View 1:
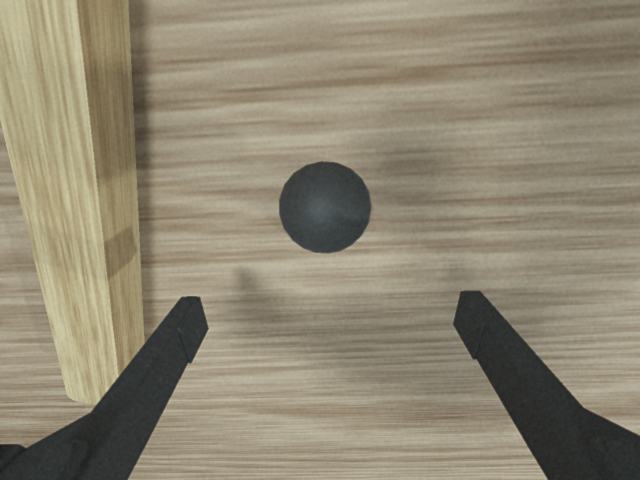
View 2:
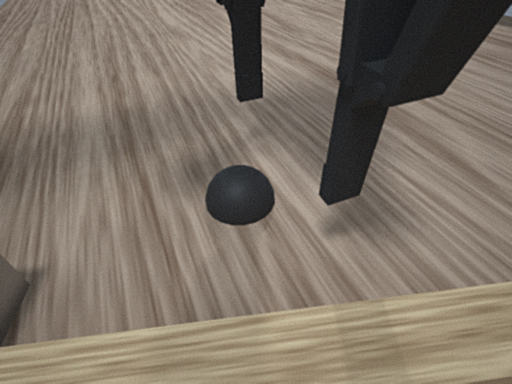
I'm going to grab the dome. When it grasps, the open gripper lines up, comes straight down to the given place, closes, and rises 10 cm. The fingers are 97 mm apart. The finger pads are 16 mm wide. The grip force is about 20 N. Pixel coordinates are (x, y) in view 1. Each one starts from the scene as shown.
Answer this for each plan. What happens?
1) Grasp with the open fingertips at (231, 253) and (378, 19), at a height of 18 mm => The fingers miss it, and close on air.
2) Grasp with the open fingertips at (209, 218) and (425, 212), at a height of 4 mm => It's held firmly, and lifts cleanly.
